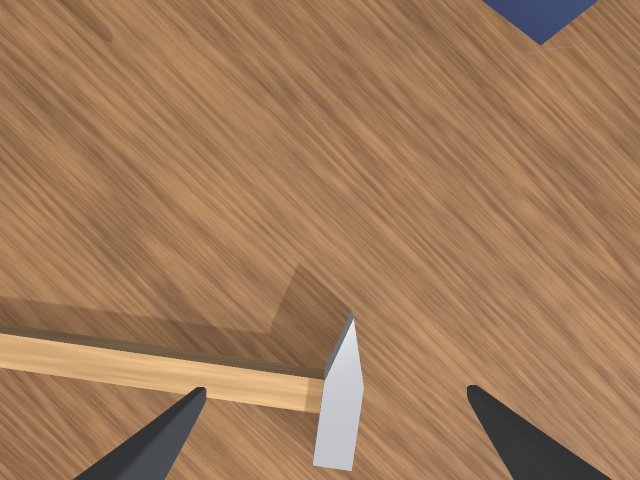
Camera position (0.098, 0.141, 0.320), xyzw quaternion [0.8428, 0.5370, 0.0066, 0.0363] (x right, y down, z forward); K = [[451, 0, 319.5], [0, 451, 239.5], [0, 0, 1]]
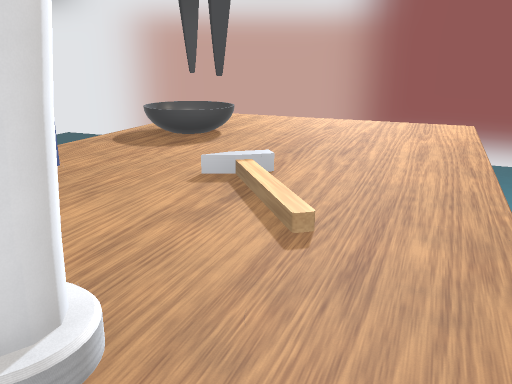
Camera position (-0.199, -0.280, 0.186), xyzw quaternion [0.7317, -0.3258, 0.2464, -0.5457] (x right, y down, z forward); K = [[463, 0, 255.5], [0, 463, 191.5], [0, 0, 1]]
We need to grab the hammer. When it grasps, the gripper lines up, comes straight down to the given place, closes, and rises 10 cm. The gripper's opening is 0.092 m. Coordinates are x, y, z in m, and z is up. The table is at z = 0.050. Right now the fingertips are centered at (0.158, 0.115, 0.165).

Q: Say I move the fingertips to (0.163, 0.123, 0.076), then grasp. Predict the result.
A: The fingers miss it, and close on air.

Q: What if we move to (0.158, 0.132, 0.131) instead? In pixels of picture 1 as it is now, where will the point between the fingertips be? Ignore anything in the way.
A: (372, 343)

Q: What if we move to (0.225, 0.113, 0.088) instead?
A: (385, 448)
